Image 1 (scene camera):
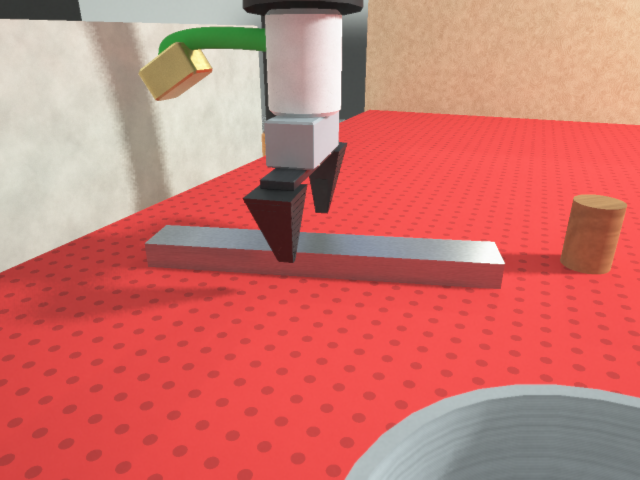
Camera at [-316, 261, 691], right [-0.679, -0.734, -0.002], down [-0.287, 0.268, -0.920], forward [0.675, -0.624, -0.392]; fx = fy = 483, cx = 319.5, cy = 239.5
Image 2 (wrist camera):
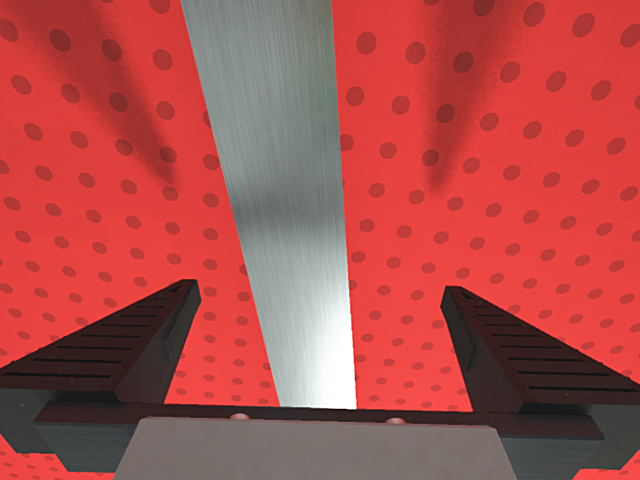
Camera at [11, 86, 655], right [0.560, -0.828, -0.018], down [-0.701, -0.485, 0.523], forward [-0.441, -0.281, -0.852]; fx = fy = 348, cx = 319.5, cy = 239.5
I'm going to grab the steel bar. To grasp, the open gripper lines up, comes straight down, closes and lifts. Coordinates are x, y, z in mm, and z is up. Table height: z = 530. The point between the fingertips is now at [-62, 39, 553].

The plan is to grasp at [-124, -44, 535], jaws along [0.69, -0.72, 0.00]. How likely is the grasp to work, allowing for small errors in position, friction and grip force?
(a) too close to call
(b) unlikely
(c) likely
b
